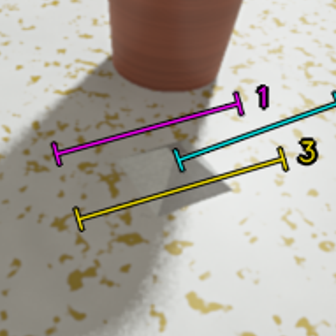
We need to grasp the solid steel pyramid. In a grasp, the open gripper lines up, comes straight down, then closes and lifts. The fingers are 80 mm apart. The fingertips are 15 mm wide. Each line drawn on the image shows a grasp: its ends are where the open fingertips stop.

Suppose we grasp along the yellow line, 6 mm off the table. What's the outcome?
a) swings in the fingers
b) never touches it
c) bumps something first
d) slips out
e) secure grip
d
